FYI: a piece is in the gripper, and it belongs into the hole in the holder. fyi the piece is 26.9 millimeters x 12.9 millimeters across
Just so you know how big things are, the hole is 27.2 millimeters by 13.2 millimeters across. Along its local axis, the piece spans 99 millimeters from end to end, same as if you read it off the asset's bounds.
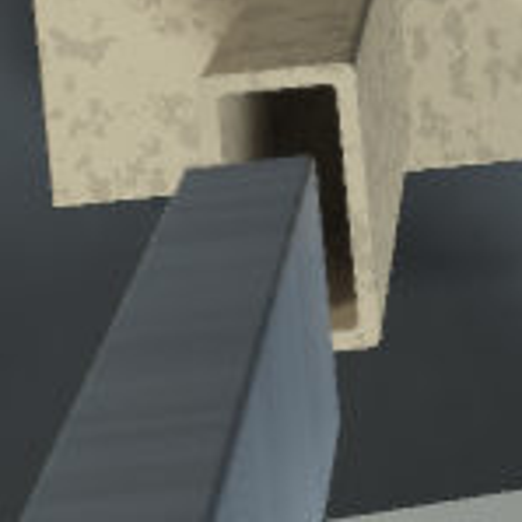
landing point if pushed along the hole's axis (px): [288, 211]
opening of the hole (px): [287, 212]
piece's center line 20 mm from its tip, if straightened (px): [232, 392]
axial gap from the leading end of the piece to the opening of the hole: 23 mm
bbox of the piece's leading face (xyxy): [181, 154, 340, 442]
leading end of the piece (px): [261, 298]
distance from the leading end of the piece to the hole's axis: 0 mm
